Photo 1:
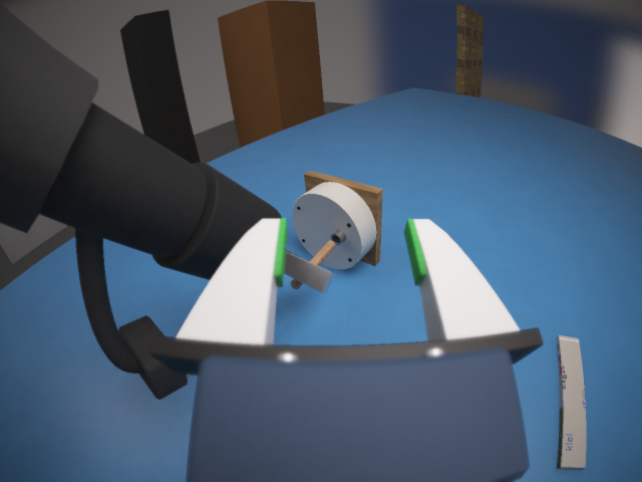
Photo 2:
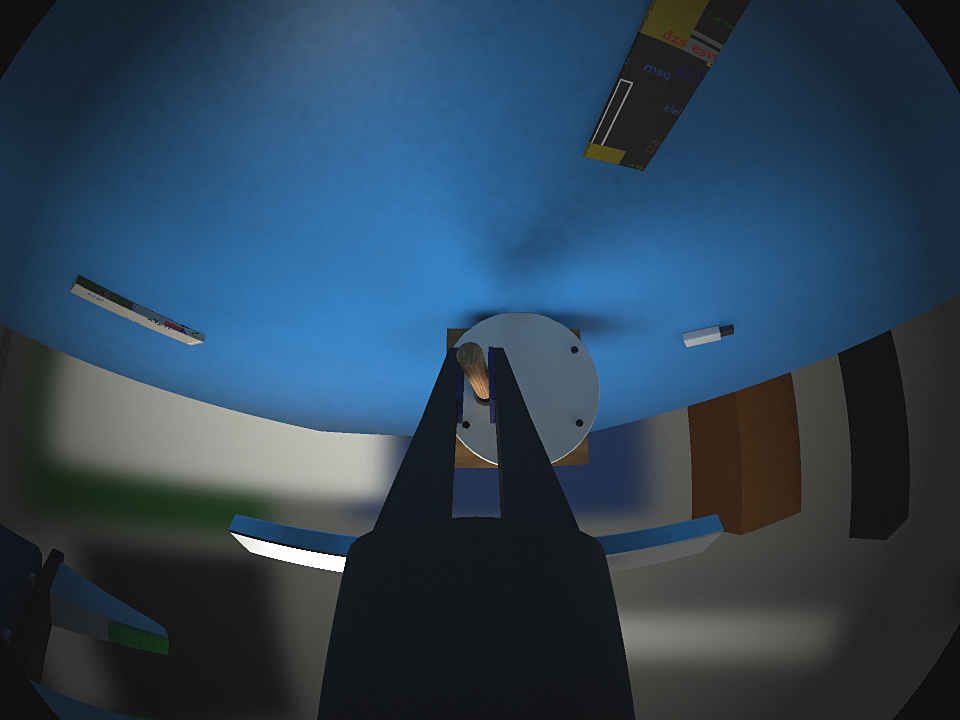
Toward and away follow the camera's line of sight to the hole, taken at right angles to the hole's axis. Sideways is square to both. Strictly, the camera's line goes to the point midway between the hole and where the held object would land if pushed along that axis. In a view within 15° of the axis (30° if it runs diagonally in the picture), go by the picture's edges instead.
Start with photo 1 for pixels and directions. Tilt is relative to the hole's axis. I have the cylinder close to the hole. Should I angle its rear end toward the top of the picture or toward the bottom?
Top
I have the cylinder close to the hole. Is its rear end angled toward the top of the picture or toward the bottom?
Bottom
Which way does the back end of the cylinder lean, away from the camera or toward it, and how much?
Toward the camera, 4 degrees.
